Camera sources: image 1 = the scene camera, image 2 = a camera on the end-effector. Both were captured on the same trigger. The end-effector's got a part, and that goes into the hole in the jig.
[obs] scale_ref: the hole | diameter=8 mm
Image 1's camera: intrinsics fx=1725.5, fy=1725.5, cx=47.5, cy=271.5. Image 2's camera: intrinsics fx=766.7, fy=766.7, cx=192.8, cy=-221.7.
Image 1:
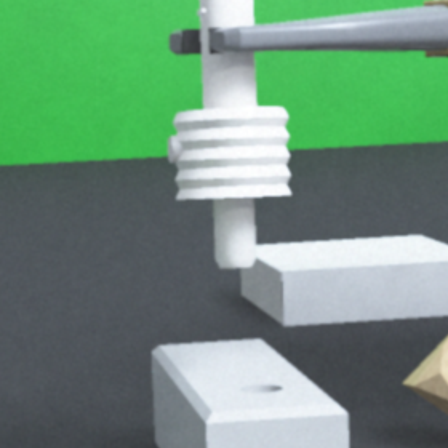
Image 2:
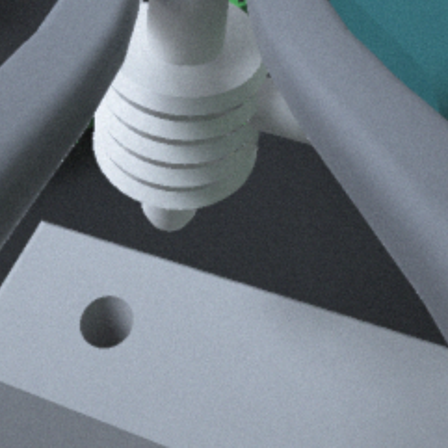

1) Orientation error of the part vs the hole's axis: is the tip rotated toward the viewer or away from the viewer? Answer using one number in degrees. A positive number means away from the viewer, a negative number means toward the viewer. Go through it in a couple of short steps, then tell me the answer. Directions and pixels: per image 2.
Tip at (168, 211)
30 mm back along its center line: (185, 34)
If it were straight, that would be at (166, 27)
The difference has a component of 7.7 px toward the viewer
At about 4.94 px/mm, that's 7.7 / 4.94 = 1.6 mm
Its tail end leans asin(1.6 / 30) = 3° that way, so its tip points away from the viewer
=> 3
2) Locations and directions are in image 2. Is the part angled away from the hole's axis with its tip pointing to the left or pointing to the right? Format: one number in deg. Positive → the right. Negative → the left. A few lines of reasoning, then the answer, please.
Tip at (168, 211)
30 mm back along its center line: (185, 34)
If it were straight, that would be at (166, 27)
The difference has a component of 17.8 px to the right
At about 7.94 px/mm, that's 17.8 / 7.94 = 2.2 mm
Its tail end leans asin(2.2 / 30) = 4° that way, so its tip points to the left
=> -4
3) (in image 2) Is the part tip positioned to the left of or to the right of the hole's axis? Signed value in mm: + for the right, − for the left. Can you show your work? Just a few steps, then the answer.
Tip at (168, 211), hole at (106, 321)
Gap along the axis ≈ 21.8 mm
Pushed straight in, it lands at (170, 326)
Its miss has a component of 63.3 px to the right
Scale that way ≈ 6.81 px/mm
Offset = 63.3 / 6.81 = 9.3 mm
=> 9.3
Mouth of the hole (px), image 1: (261, 388)
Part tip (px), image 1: (236, 266)
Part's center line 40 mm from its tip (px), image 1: (228, 54)
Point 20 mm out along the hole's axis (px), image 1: (257, 282)
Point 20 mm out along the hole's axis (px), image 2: (101, 216)
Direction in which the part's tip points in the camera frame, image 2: [-0.08, 0.93, 0.35]
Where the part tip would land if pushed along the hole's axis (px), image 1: (240, 380)
